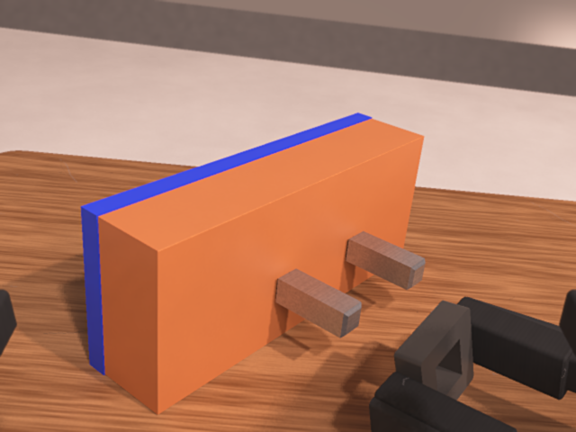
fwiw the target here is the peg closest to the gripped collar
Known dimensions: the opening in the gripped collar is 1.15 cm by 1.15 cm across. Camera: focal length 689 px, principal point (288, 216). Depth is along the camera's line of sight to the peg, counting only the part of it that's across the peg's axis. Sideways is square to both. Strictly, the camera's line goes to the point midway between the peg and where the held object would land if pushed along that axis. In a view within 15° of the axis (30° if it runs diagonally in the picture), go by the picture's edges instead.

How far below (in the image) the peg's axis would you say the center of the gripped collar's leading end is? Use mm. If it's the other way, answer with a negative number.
+0.6

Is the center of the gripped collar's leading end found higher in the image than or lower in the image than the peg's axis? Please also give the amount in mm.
lower, 0.6 mm

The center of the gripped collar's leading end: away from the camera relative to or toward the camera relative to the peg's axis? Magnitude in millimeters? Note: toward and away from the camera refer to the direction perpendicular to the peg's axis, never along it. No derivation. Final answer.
toward, 0.5 mm

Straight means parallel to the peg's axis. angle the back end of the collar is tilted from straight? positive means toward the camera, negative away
+7°

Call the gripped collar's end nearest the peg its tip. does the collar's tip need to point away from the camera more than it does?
no

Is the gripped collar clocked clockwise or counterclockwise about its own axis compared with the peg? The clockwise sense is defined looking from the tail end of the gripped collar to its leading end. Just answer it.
counterclockwise

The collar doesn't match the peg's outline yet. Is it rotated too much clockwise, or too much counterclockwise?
It's rotated too much counterclockwise.

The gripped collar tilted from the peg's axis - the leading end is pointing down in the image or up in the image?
down

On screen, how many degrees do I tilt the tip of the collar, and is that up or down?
7°, up

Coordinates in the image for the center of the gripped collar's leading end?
(422, 361)

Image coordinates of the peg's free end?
(353, 321)

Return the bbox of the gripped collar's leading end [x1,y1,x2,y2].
[392, 298, 448, 425]

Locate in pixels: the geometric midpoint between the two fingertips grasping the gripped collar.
(422, 360)

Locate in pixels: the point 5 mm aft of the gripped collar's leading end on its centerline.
(441, 368)

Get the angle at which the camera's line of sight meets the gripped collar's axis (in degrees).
65°

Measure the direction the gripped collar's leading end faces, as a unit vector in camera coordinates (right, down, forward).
[-0.75, -0.20, 0.63]

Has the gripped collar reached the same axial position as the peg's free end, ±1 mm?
no

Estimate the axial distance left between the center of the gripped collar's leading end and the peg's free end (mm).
21.3 mm

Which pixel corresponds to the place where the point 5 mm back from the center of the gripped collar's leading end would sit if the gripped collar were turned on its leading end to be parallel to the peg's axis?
(440, 371)

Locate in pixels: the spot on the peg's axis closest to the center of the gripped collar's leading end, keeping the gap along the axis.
(424, 359)

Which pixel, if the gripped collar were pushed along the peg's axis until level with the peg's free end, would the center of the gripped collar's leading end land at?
(351, 323)
